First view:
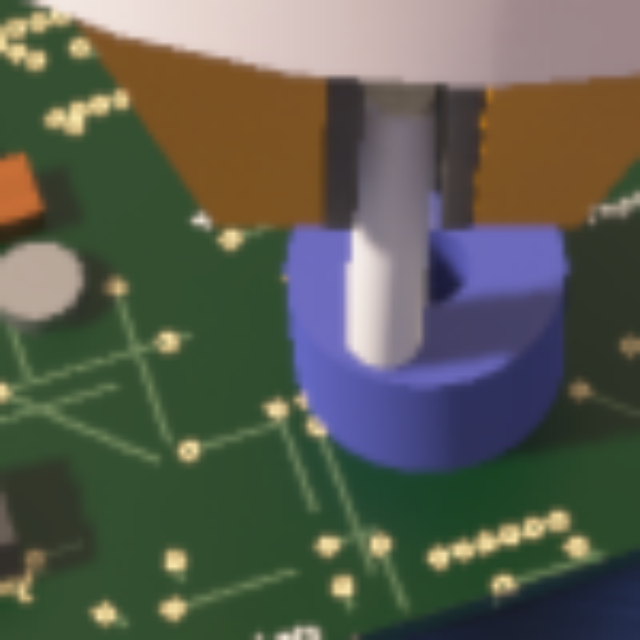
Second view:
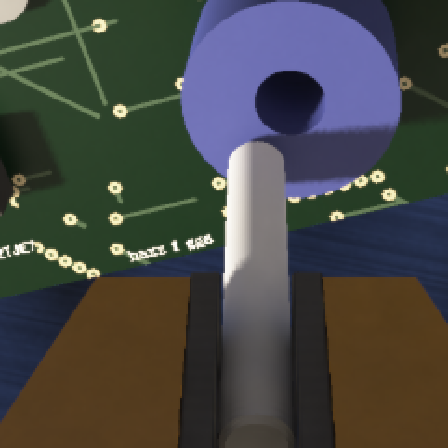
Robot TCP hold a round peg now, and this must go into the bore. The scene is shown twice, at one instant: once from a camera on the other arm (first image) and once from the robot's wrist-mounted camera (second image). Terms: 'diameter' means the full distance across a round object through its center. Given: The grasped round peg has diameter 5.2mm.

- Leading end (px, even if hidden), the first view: (384, 337)
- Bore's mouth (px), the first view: (425, 266)
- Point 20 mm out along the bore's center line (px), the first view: (417, 105)
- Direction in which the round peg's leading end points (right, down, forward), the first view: [0.02, 0.49, 0.87]
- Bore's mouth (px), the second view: (290, 102)
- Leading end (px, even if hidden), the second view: (256, 162)
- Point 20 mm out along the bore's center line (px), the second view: (280, 219)
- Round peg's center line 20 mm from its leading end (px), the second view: (256, 305)
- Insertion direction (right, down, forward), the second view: [0.06, -0.38, 0.92]
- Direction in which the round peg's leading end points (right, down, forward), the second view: [0.00, -0.46, 0.89]
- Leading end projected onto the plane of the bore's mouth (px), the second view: (256, 160)
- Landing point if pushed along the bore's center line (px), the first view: (384, 340)
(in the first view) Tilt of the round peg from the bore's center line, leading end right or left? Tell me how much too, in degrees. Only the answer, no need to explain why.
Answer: 3° left
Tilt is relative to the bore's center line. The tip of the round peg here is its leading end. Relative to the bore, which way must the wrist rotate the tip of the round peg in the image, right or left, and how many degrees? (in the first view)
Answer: Right, 3 degrees
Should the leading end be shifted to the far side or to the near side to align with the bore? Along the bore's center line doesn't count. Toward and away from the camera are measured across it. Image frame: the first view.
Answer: Far side
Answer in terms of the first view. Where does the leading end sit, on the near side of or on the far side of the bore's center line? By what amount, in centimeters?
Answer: 0.61 cm to the near side
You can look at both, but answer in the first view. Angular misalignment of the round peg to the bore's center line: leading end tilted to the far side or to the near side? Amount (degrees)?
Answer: 5° to the far side
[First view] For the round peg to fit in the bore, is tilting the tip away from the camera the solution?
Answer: No
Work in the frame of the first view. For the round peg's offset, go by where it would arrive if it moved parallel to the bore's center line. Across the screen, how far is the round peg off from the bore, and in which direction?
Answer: 3.2 mm to the left
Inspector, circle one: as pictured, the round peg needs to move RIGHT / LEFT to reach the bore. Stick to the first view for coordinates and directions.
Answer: Right
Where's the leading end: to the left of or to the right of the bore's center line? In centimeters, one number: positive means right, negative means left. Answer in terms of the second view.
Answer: -0.25
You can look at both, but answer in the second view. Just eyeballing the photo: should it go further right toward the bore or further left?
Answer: It should go further right.
